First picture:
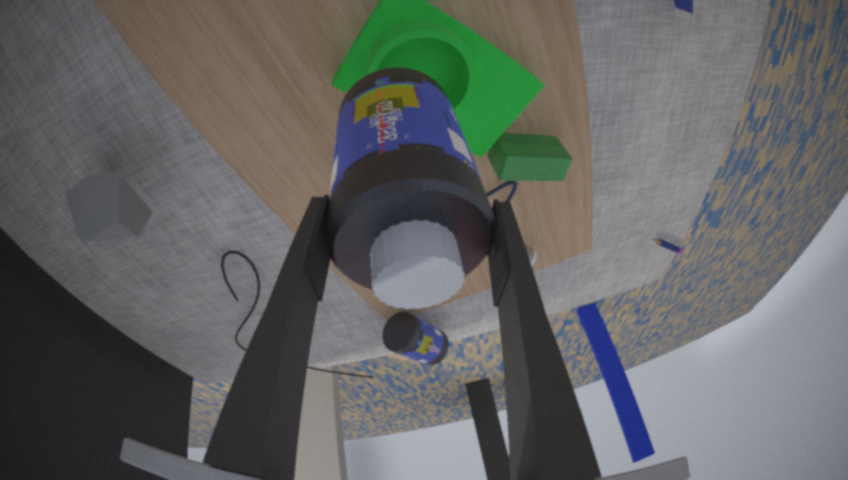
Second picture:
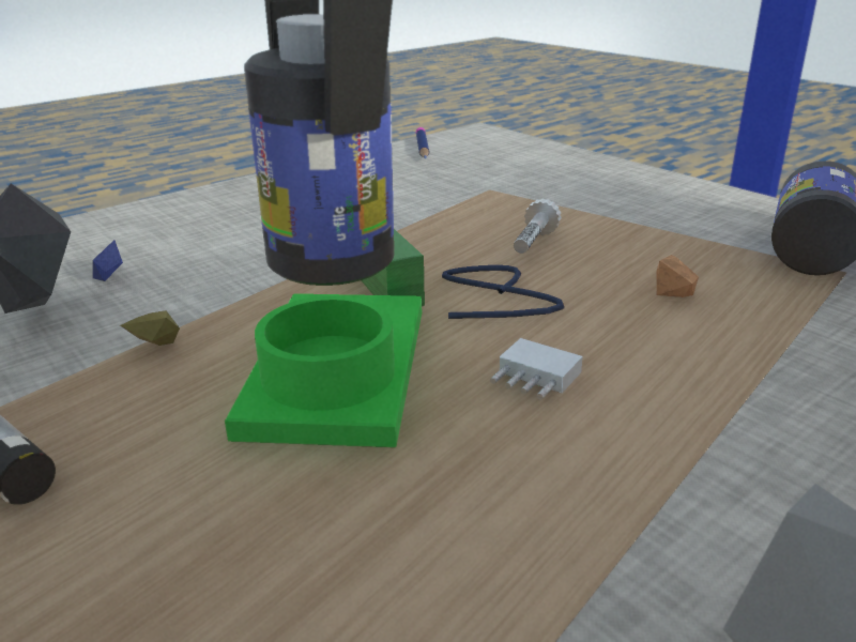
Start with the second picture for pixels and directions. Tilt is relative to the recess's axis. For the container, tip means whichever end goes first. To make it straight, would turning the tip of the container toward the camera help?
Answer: Yes

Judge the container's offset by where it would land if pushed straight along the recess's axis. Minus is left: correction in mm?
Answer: -5.3 mm

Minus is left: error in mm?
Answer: 5.3 mm

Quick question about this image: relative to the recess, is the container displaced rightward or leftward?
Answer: It's displaced rightward.

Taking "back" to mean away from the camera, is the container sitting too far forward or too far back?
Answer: too far forward

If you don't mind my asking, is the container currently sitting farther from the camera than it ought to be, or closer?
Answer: closer
